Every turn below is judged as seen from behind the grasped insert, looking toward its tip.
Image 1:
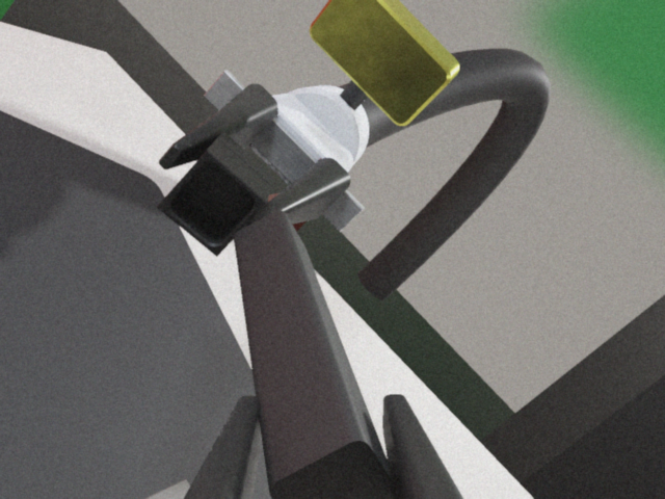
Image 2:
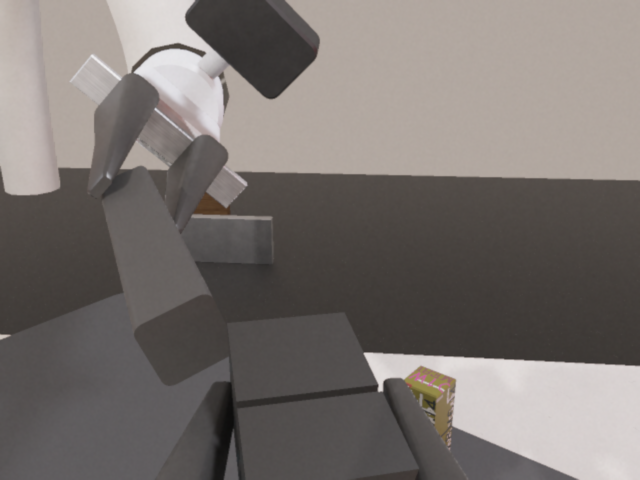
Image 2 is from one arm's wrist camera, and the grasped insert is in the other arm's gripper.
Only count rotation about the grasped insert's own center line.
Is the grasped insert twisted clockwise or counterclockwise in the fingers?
Counterclockwise
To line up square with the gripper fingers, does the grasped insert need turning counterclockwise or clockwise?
Clockwise
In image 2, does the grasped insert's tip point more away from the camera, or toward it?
Toward
